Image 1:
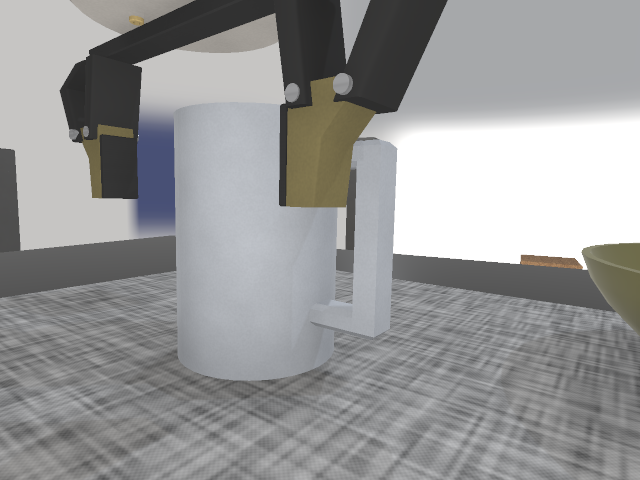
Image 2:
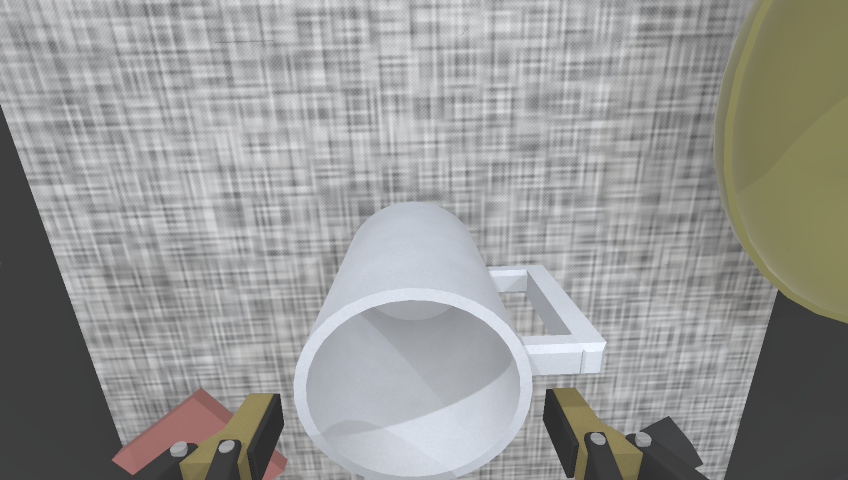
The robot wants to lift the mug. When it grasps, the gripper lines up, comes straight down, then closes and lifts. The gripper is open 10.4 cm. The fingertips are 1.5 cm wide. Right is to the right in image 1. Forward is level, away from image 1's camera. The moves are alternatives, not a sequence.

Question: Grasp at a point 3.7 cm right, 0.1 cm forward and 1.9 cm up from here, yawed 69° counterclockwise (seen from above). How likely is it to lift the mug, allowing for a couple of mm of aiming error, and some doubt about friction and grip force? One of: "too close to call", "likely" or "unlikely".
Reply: likely

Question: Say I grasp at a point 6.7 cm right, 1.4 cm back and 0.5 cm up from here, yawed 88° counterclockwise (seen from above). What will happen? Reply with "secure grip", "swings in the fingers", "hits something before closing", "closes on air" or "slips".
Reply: secure grip

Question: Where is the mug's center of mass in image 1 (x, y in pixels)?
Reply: (269, 251)

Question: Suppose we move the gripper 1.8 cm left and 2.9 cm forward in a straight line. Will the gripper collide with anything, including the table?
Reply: Yes.

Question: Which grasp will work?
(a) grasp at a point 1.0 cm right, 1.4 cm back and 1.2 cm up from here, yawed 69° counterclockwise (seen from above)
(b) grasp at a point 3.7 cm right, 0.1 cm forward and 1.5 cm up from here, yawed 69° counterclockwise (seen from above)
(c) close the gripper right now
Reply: (b)

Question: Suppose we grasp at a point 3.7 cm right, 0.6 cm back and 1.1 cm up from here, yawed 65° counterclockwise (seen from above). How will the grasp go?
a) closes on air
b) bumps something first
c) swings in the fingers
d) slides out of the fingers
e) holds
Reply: e

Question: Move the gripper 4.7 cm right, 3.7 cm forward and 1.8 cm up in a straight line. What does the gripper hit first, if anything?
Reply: The mug

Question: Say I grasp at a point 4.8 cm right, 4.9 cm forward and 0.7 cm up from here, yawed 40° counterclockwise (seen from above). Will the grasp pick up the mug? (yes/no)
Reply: no

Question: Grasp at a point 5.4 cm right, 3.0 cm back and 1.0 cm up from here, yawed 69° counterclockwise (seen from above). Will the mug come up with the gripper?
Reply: No.

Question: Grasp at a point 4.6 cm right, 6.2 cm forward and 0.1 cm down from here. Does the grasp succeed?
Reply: No.
